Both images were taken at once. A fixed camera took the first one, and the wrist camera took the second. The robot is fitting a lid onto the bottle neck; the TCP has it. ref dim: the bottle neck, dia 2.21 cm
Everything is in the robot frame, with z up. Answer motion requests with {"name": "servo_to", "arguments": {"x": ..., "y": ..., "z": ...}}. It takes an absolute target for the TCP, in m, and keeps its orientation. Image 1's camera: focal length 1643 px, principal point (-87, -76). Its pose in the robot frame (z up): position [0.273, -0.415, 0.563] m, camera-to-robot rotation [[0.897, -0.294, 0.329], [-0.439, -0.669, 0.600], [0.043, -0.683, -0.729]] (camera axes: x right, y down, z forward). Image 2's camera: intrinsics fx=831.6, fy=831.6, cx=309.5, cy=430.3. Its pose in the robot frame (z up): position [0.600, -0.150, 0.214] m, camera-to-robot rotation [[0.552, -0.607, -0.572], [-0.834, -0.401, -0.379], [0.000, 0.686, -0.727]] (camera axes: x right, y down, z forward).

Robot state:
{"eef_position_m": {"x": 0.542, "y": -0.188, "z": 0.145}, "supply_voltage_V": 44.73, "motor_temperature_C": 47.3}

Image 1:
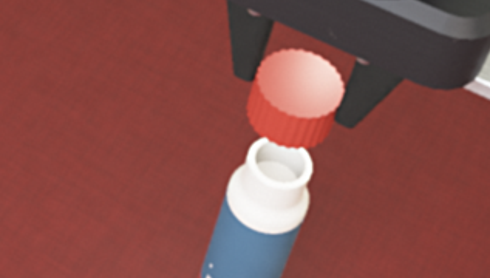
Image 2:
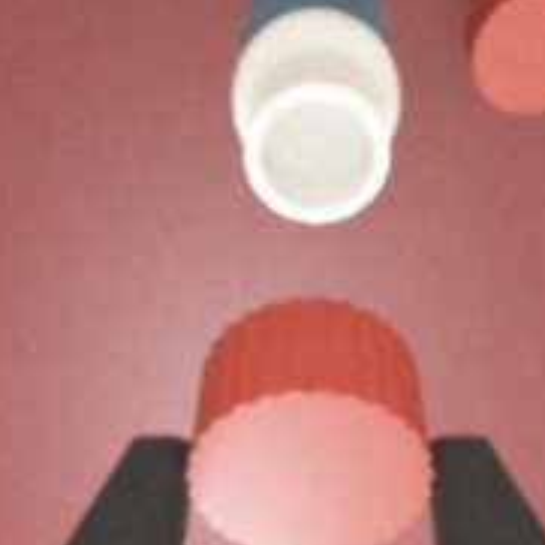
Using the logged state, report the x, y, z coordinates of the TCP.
{"x": 0.542, "y": -0.188, "z": 0.145}

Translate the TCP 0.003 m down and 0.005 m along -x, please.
{"name": "servo_to", "arguments": {"x": 0.537, "y": -0.188, "z": 0.142}}

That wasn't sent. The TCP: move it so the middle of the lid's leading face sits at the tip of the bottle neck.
{"name": "servo_to", "arguments": {"x": 0.552, "y": -0.182, "z": 0.105}}
